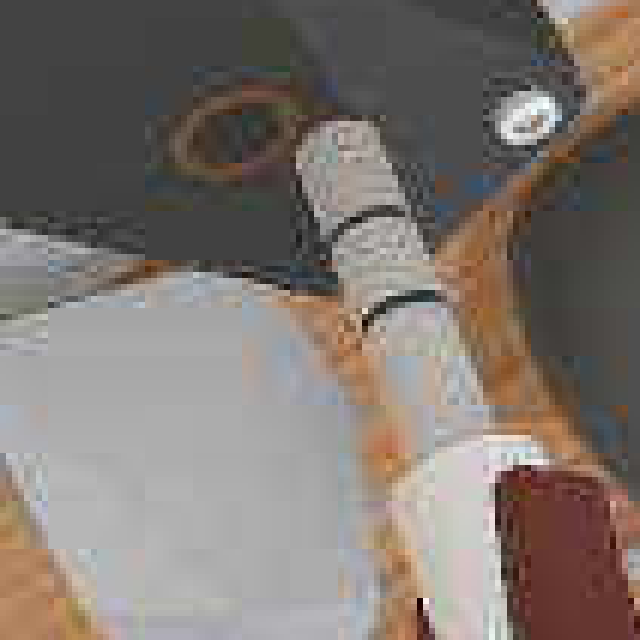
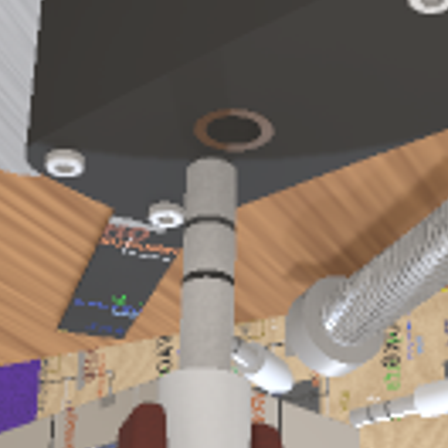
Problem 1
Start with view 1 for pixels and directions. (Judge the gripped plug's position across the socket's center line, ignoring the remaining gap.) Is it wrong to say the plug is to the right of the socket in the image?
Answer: No
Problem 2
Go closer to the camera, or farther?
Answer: Closer.
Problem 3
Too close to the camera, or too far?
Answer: Too far.
